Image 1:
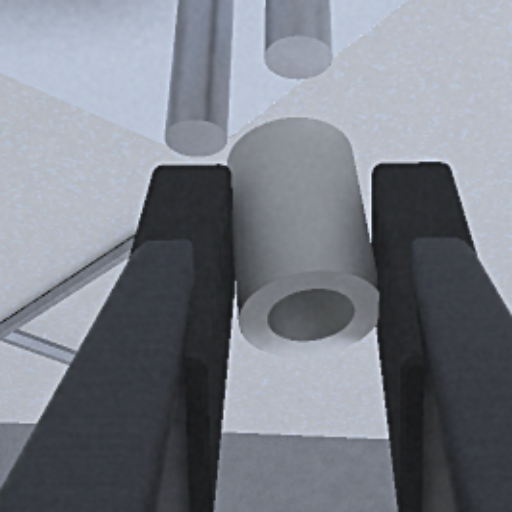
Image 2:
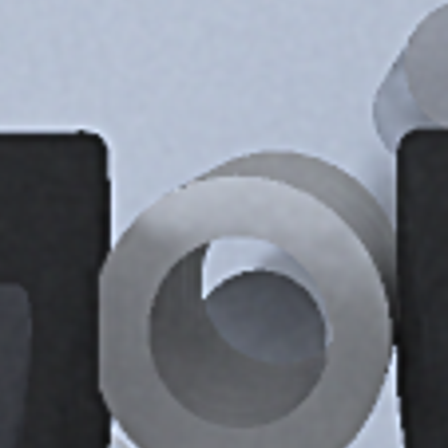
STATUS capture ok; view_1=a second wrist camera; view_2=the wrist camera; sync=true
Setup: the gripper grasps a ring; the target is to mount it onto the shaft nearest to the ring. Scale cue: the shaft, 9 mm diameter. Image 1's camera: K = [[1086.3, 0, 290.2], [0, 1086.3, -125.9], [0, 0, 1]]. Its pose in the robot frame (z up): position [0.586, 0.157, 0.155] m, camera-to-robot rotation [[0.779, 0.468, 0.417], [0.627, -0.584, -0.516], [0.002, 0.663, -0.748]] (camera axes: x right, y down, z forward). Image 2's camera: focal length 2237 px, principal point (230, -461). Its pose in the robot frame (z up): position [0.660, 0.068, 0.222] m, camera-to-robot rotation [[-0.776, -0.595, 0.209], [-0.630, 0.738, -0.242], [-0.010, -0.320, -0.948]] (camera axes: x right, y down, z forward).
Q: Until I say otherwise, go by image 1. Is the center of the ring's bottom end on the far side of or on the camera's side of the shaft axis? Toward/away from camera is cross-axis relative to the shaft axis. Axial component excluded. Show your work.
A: Leading end at (289, 159), shaft at (298, 58)
Gap along the axis ≈ 13.1 mm
Pushed straight on, it lands at (289, 75)
Its miss has a component of 17.4 px away from the camera
Scale that way ≈ 4.76 px/mm
Offset = 17.4 / 4.76 = 3.7 mm
So: far side

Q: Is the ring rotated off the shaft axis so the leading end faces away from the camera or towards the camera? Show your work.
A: Leading end at (289, 159)
20 mm back along its center line: (309, 302)
If it were straight, that would be at (290, 314)
The difference has a component of 10.2 px towards the camera
At about 4.38 px/mm, that's 10.2 / 4.38 = 2.3 mm
Its tail end leans asin(2.3 / 20) = 7° that way, so its leading end points away from the camera
So: away
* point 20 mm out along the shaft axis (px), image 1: (299, 192)
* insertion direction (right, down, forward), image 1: [0.00, -0.66, 0.75]
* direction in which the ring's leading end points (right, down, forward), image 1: [-0.11, -0.57, 0.82]
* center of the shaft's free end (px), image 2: (259, 340)
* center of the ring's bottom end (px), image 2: (278, 282)
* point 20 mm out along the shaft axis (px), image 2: (260, 348)
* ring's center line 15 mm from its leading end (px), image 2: (252, 314)
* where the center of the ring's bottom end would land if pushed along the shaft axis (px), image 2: (276, 282)

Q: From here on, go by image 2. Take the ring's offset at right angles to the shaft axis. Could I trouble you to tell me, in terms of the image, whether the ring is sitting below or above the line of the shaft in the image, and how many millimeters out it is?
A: Above, 3.7 mm

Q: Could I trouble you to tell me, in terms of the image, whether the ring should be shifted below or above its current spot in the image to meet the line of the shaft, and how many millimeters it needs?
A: Below, 3.7 mm
